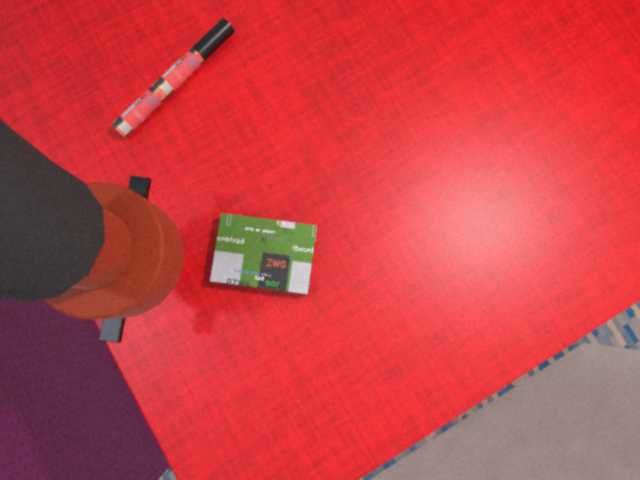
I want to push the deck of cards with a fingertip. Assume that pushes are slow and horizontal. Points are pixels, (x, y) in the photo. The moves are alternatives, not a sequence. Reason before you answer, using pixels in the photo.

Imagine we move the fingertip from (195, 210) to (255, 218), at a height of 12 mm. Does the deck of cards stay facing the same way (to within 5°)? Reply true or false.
Center of mass: (264, 254)
Looking along the push, its line passes 29 mm left of the center of mass.
Pushing on the left turns it clockwise.
Answer: false

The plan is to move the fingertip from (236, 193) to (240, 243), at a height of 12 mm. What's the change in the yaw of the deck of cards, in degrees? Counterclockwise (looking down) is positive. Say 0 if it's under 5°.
Center of mass: (264, 254)
Looking along the push, its line passes 20 mm right of the center of mass.
Pushing on the right turns it counterclockwise.
Answer: 24

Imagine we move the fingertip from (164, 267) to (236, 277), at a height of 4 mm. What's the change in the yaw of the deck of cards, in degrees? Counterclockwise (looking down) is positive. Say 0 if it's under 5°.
Center of mass: (264, 254)
Looking along the push, its line passes 23 mm right of the center of mass.
Pushing on the right turns it counterclockwise.
Answer: 10

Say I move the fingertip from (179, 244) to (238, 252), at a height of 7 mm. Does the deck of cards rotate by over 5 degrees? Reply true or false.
Center of mass: (264, 254)
Looking along the push, its line passes 1 mm right of the center of mass.
That leaves almost no lever to turn it.
Answer: false

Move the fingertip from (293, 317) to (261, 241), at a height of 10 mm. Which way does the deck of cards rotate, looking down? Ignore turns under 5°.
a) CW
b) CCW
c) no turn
Center of mass: (264, 254)
Looking along the push, its line passes 1 mm right of the center of mass.
The fingertip meets that side 31° from head-on, so it slides along it, and the force ends up right of the center of mass.
That turns it counterclockwise.
Answer: b

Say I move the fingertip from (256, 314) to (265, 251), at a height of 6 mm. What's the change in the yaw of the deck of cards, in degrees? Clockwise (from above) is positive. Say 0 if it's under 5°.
Center of mass: (264, 254)
The line of the push goes through the center of mass.
That leaves almost no lever to turn it.
Answer: 0
